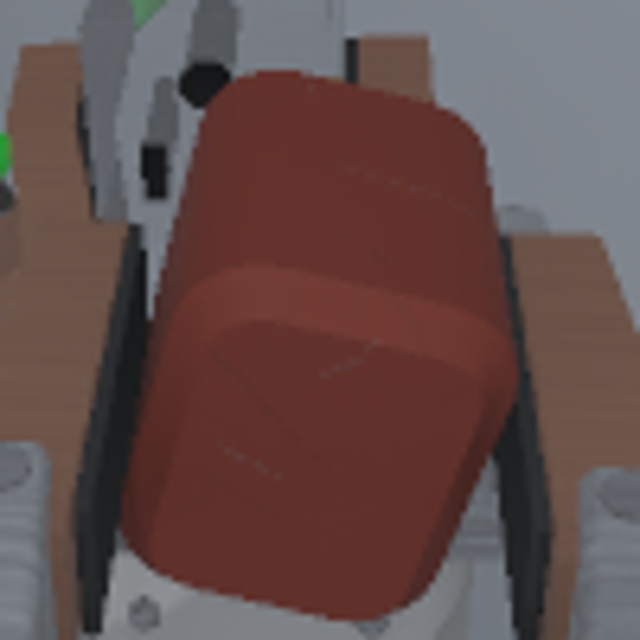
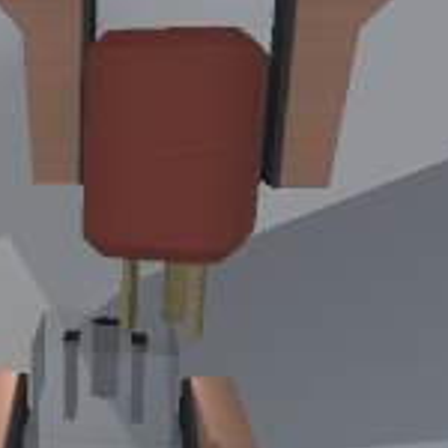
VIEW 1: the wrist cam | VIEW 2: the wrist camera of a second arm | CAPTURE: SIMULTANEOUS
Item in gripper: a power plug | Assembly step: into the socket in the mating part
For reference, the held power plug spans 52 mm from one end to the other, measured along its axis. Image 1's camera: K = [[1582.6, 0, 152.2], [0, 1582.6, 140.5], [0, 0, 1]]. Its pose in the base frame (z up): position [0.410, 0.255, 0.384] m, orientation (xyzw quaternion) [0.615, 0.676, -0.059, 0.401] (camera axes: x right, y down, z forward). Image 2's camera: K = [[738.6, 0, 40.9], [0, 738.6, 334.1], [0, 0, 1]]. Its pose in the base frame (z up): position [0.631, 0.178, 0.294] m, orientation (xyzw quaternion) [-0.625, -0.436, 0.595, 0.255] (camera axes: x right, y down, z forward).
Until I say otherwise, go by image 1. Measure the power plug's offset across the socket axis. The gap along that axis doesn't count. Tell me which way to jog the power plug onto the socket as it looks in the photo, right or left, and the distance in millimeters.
Left, 11.7 millimeters
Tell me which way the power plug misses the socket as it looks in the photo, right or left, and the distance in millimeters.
Right, 11.7 millimeters
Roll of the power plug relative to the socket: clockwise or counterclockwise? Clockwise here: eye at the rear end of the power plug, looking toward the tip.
clockwise
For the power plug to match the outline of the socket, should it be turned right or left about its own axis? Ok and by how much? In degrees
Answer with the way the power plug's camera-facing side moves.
left, 16 degrees
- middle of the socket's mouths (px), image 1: (209, 132)
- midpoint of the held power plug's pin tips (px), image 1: (317, 140)
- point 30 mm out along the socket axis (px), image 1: (186, 298)
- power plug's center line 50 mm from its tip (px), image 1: (308, 460)
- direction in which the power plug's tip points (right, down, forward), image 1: [0.10, -0.52, 0.85]
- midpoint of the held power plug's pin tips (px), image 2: (167, 327)
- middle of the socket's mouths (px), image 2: (106, 329)
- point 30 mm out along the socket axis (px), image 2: (110, 172)
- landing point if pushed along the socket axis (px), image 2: (166, 332)
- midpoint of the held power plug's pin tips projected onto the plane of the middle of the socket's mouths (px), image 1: (317, 135)
